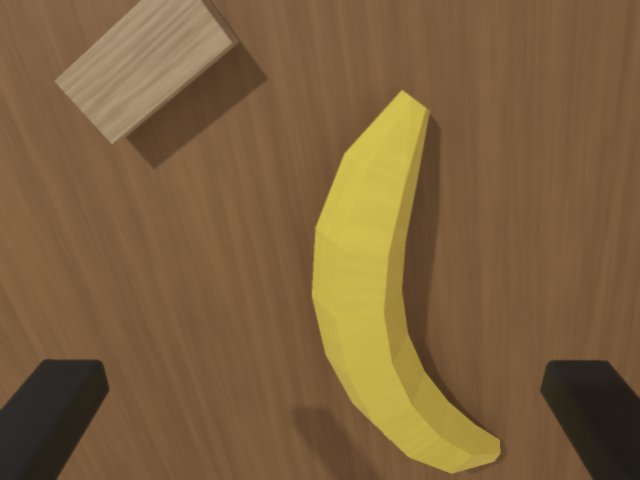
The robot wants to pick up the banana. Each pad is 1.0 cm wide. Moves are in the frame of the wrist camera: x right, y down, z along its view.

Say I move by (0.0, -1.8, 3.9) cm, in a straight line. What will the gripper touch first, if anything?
Nothing

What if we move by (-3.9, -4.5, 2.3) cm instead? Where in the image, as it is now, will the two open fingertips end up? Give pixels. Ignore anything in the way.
(5, 185) and (356, 184)

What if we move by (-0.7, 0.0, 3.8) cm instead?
(145, 337) and (459, 337)

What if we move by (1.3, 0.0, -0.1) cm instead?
(165, 375) and (603, 375)

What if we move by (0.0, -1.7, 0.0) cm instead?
(109, 296) and (540, 297)

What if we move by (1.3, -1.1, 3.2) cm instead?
(201, 303) and (531, 303)

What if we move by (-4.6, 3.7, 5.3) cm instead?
(46, 437) and (330, 438)

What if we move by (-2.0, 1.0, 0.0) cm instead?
(20, 417) and (451, 418)
